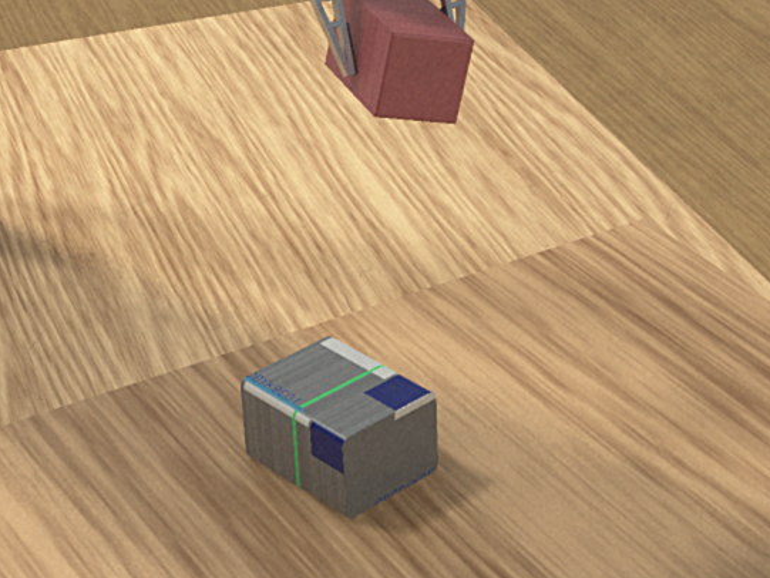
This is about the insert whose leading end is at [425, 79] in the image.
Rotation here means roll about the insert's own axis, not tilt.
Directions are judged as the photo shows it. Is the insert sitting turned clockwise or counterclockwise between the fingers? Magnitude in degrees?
15° clockwise

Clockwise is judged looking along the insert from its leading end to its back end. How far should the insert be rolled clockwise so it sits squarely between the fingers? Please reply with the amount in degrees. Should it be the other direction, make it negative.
-15

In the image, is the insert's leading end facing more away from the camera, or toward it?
toward
